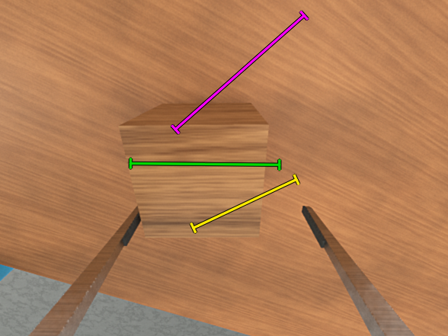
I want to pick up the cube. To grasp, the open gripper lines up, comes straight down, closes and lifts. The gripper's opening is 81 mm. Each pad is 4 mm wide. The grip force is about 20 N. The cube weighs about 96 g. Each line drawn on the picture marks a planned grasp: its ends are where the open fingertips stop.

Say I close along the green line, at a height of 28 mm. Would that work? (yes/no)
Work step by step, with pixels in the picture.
Open fingertips: (130, 163) and (279, 164)
Way in: clear.
The fingers overlap it by 26 mm from their tips.
Width at the pads: 53 mm
Once gripped, the pads press on it head-on.
Weight: about 96 g
Center of mass: (204, 161), 2 mm horizontally from the middle of where it's gripped
The pads can hold that.
Answer: yes
